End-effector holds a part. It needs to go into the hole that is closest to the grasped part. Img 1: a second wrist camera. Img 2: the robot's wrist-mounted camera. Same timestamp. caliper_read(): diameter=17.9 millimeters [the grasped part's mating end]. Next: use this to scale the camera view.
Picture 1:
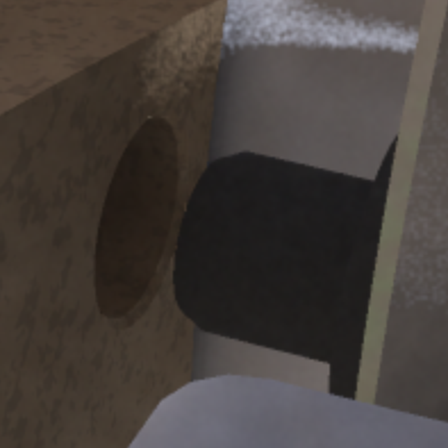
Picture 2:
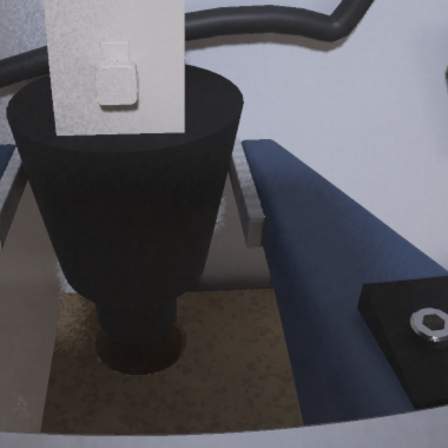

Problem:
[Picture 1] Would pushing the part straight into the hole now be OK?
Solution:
Yes. It's lined up and straight, so guide it straight in.
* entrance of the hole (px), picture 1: [144, 220]
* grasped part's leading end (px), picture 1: [204, 236]
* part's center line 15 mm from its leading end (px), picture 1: [348, 271]
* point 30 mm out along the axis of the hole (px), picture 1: [431, 292]
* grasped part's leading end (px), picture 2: [137, 319]
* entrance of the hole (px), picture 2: [138, 339]
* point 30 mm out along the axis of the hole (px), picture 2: [133, 236]
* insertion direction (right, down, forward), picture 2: [0.01, 0.88, 0.47]
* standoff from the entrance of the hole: 6.7 mm
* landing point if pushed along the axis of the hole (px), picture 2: [138, 339]
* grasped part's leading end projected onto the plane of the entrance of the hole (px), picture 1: [144, 220]
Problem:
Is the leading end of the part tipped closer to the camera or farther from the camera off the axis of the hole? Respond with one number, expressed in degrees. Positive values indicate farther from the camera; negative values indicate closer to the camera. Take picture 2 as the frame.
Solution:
0
